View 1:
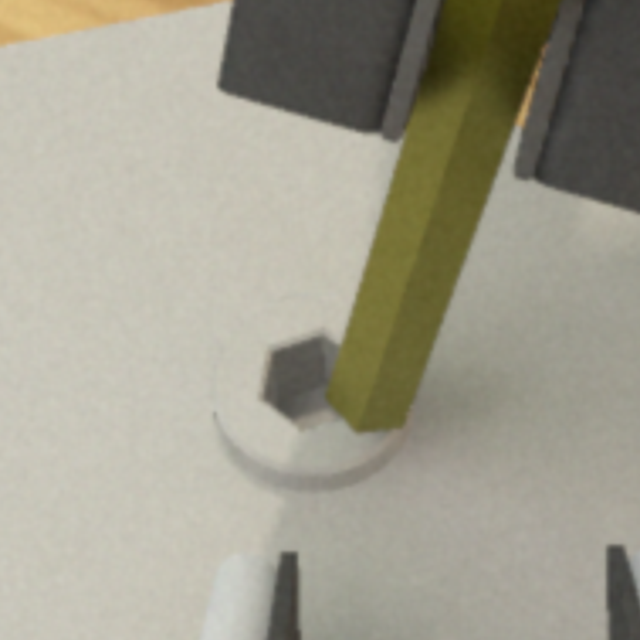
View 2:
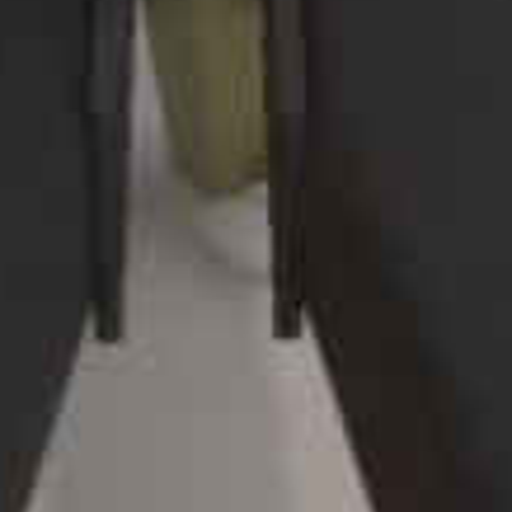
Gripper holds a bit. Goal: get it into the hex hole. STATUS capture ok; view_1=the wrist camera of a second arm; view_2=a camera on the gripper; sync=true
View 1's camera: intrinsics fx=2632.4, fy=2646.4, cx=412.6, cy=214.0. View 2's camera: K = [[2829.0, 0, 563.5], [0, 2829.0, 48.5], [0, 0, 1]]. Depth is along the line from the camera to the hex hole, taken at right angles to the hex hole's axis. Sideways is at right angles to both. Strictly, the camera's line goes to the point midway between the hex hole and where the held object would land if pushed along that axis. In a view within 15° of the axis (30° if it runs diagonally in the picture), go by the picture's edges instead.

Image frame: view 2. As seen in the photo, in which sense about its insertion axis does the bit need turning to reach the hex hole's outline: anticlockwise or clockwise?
anticlockwise
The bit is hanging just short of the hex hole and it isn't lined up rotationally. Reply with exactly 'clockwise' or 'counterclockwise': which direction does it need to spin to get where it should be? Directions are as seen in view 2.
counterclockwise
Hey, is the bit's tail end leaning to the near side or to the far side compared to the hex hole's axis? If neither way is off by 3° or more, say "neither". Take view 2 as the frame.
near side
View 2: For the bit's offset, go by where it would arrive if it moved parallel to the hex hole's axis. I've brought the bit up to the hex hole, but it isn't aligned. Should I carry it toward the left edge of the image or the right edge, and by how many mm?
The right edge, 4 mm
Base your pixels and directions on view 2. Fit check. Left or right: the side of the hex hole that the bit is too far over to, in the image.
Left
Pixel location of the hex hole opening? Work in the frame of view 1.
(313, 379)
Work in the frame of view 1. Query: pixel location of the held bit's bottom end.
(370, 395)
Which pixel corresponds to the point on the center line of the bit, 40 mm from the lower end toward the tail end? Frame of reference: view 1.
(485, 55)
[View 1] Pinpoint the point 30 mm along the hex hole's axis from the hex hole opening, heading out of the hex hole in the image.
(295, 128)
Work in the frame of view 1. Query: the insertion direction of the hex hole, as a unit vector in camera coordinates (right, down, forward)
[0.00, 0.52, 0.86]
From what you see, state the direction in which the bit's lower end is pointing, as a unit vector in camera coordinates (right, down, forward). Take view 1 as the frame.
[-0.16, 0.50, 0.85]
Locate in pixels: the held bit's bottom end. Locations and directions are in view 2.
(222, 153)
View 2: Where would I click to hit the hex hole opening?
(287, 166)
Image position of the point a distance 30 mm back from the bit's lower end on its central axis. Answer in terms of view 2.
(205, 11)
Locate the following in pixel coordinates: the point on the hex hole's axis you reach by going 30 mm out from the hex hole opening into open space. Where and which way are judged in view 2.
(383, 13)
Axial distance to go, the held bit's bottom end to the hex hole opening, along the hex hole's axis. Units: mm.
1 mm
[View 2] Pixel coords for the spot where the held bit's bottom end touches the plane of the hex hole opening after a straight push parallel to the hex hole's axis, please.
(220, 156)
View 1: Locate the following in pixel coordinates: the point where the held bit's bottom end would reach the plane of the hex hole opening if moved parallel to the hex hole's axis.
(370, 399)
